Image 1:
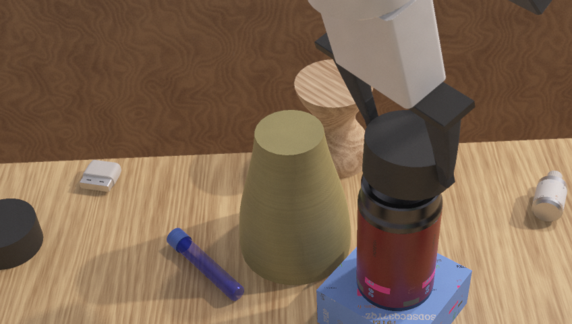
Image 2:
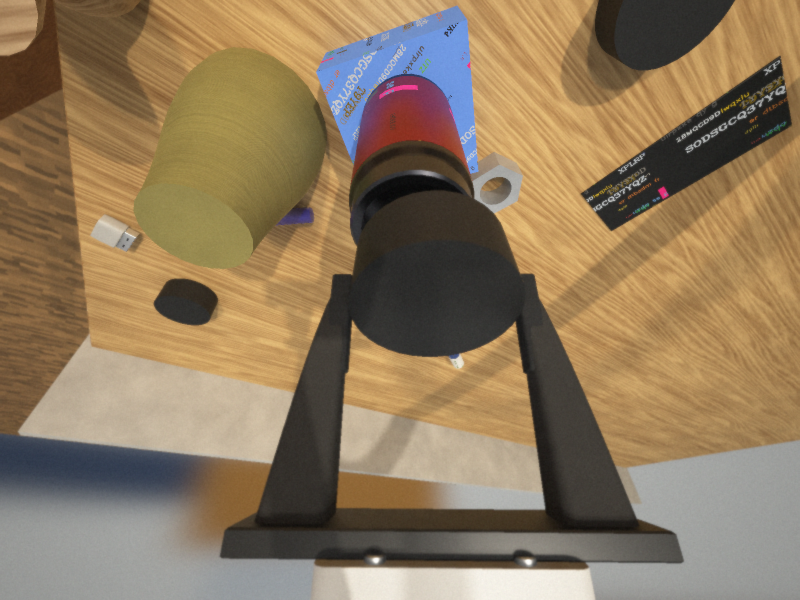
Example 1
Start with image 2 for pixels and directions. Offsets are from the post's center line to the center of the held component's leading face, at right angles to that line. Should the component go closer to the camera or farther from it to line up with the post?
Closer
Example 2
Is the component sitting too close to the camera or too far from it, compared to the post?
Too far
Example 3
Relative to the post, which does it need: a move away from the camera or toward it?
toward
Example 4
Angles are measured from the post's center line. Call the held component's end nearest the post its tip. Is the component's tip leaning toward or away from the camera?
It's leaning away from the camera.
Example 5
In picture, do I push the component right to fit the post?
No
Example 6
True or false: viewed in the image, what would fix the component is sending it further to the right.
False
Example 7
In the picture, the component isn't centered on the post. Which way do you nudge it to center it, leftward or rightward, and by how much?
Leftward, 6.1 mm
